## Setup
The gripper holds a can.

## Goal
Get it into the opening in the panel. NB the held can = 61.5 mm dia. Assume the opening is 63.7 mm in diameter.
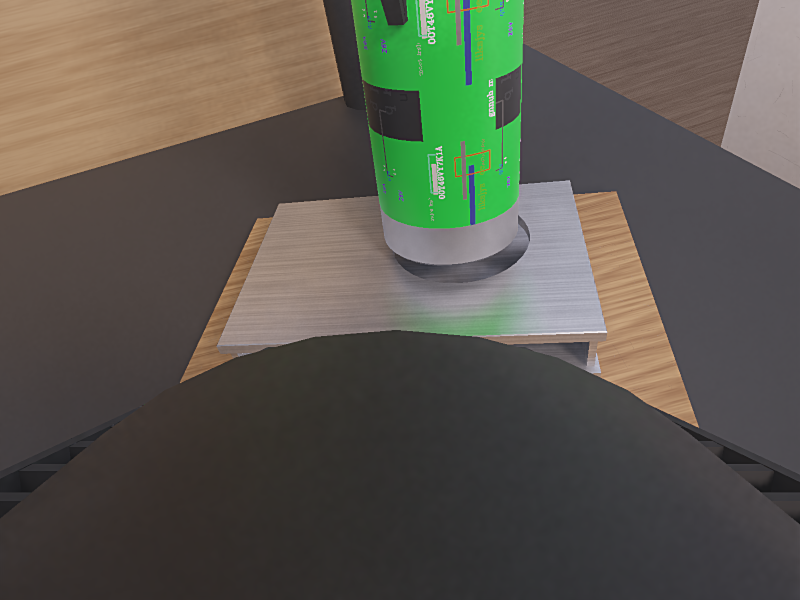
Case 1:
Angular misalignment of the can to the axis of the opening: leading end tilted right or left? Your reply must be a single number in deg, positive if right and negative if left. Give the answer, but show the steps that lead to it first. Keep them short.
Leading end at [450, 231]
50 mm back along its center line: [444, 125]
If it were straight, that would be at [440, 130]
The difference has a component of 4.5 px right
At about 2.47 px/mm, that's 4.5 / 2.47 = 1.8 mm
Its tail end leans asin(1.8 / 50) = 2° that way, so its leading end points left
=> -2
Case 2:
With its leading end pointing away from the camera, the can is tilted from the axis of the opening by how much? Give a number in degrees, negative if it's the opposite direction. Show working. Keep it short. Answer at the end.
Leading end at [450, 231]
50 mm back along its center line: [444, 125]
If it were straight, that would be at [440, 130]
The difference has a component of 5.5 px away from the camera
At about 1.1 px/mm, that's 5.5 / 1.1 = 5.0 mm
Its tail end leans asin(5.0 / 50) = 6° that way, so its leading end points towards the camera
=> -6
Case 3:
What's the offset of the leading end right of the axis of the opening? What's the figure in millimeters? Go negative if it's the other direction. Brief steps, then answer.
Leading end at [450, 231], opening at [459, 238]
Gap along the axis ≈ 3.4 mm
Pushed straight in, it lands at [451, 237]
Its miss has a component of 8.8 px left
Scale that way ≈ 2.15 px/mm
Offset = 8.8 / 2.15 = 4.1 mm
=> -4.1
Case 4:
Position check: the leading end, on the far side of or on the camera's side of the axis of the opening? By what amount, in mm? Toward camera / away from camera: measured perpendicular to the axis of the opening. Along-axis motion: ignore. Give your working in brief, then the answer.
Leading end at [450, 231], opening at [459, 238]
Gap along the axis ≈ 3.4 mm
Pushed straight in, it lands at [451, 237]
Its miss has a component of 1.6 px away from the camera
Scale that way ≈ 1.27 px/mm
Offset = 1.6 / 1.27 = 1.3 mm
=> Far side, 1.3 mm
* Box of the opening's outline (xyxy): [392, 200, 529, 283]
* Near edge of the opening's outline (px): [464, 282]
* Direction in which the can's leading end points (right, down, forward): [0.11, 0.79, 0.61]
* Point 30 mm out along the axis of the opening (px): [454, 182]
